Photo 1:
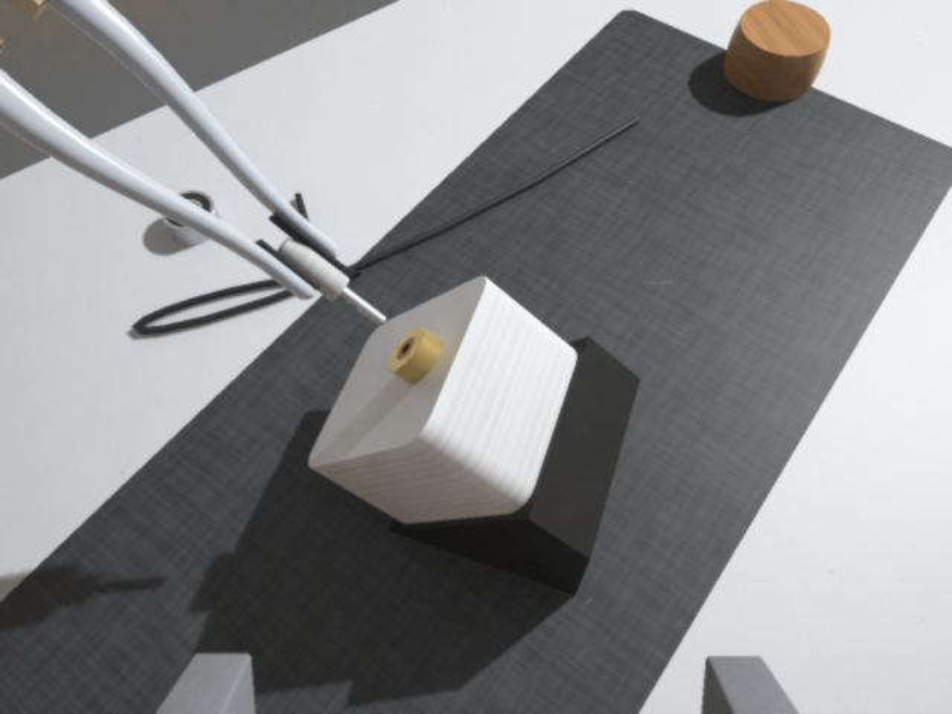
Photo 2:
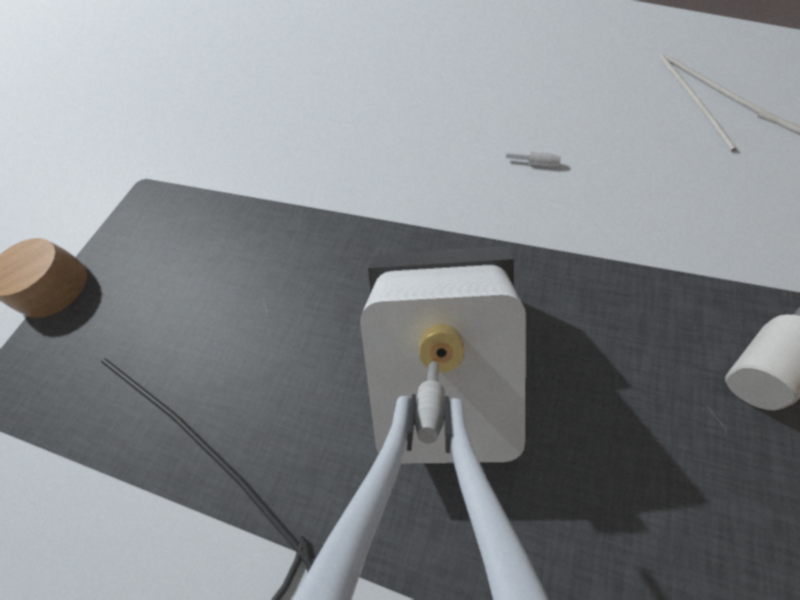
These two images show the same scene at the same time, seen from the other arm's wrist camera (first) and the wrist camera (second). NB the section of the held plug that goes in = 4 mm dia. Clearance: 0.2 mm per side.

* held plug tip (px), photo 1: (383, 322)
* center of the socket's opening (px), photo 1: (405, 348)
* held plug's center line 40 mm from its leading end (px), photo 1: (284, 247)
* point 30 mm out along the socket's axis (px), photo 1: (334, 297)
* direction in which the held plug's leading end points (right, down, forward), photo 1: [0.73, 0.57, 0.37]
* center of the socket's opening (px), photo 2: (441, 352)
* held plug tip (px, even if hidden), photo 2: (434, 365)
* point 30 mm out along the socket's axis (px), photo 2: (442, 392)
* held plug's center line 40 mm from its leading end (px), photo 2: (427, 433)
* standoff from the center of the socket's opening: 11 mm
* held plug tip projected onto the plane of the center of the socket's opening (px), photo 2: (434, 352)
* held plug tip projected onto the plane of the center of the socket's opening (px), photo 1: (409, 341)
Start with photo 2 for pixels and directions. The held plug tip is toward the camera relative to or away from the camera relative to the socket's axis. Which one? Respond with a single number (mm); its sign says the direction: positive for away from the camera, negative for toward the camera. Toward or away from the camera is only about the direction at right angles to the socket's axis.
0
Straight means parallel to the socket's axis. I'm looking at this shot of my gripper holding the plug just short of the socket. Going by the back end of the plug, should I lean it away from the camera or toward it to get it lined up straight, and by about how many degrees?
Toward the camera, 2°
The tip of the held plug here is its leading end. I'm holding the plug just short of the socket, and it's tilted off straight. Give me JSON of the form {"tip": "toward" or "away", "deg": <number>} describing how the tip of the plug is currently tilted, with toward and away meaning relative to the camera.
{"tip": "toward", "deg": 2}
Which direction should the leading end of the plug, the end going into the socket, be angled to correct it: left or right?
left
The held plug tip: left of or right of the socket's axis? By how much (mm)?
left, 3 mm
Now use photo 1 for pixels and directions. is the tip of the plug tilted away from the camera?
no
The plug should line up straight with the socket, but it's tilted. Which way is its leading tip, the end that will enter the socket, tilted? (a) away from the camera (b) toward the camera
b
